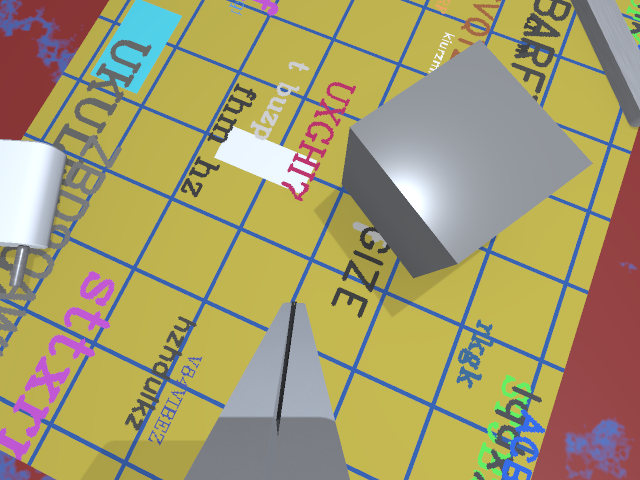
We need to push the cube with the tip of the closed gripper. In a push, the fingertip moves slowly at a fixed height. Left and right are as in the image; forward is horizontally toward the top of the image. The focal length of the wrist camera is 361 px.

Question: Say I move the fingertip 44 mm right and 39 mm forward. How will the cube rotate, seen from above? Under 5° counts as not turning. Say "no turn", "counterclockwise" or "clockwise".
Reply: no turn

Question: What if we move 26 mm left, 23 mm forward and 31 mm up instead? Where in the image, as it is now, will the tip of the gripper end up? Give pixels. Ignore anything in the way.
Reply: (192, 224)

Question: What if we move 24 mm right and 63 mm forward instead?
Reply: (359, 138)

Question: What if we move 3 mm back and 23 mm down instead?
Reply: (299, 316)

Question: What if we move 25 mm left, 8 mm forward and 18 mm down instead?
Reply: (234, 287)
